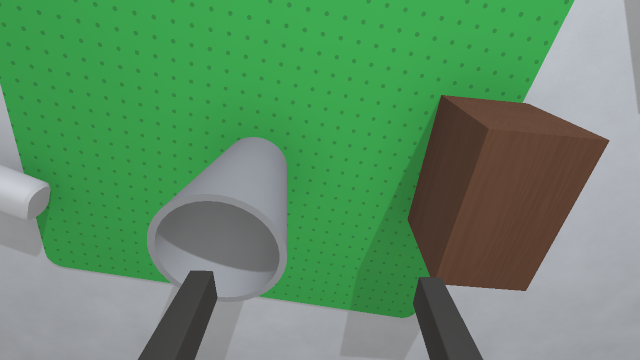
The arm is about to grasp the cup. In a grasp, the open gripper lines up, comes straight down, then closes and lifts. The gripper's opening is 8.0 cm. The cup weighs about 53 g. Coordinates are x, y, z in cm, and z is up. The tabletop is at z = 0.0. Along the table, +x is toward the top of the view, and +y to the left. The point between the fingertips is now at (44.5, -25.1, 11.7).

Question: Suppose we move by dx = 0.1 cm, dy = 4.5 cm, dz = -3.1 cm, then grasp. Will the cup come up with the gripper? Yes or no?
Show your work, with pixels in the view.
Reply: Open fingertips: (141, 234) and (306, 238)
Their height above the table: 8.5 cm
Way in: clear.
The fingers overlap it by 0.9 cm from their tips.
Width at the pads: 6.3 cm
Once gripped, the pads press on it head-on.
Weight: about 53 g
Center of mass: (241, 199), 0.4 cm horizontally from the middle of where it's gripped
The pads can hold that.
Answer: Yes
